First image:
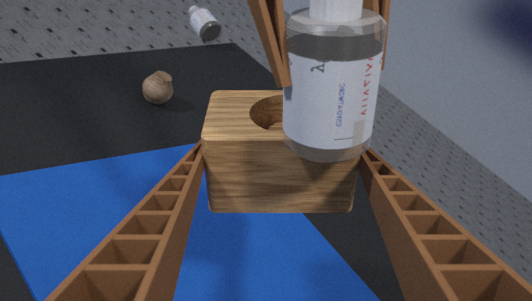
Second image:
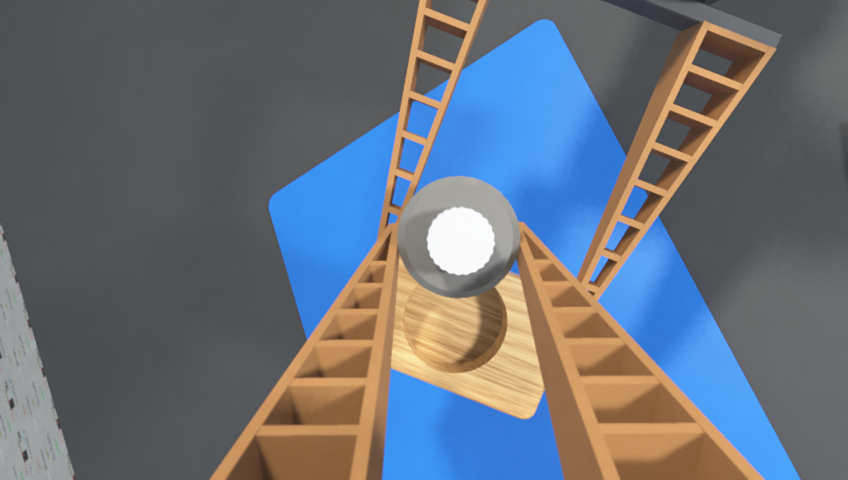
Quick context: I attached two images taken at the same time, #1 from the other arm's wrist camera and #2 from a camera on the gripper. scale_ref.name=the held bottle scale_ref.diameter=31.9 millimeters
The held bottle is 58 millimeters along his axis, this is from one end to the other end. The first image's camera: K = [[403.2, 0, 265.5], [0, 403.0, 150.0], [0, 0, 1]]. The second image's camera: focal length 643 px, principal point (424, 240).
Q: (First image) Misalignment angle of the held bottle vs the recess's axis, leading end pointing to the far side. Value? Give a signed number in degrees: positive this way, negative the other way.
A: -2
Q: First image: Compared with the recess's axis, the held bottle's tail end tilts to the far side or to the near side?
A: far side
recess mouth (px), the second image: (455, 321)
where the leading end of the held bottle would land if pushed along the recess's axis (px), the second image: (452, 228)
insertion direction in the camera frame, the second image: [0.01, -0.02, 1.00]
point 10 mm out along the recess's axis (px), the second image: (456, 326)
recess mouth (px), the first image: (289, 112)
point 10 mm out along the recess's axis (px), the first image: (290, 91)
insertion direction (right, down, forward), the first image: [0.00, 0.83, 0.56]
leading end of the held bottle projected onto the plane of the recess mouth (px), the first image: (324, 149)
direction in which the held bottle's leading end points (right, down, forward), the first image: [0.01, 0.85, 0.53]
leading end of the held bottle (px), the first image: (325, 142)
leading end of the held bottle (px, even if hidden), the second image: (453, 228)
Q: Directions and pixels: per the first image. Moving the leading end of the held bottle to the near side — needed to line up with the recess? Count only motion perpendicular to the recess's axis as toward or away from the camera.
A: no
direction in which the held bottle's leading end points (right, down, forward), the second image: [0.01, -0.07, 1.00]
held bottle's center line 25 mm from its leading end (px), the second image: (455, 233)
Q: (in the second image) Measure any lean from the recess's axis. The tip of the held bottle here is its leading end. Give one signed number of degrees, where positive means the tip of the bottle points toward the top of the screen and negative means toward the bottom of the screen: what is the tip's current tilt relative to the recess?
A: 3
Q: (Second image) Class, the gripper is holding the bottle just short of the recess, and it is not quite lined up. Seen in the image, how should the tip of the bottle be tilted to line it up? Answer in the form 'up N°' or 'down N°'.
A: down 3°
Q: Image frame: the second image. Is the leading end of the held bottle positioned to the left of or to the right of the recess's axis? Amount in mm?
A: 0.8 mm left
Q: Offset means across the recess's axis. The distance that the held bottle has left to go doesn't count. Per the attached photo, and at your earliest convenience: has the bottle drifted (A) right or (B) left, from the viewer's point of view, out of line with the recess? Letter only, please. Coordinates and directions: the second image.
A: B
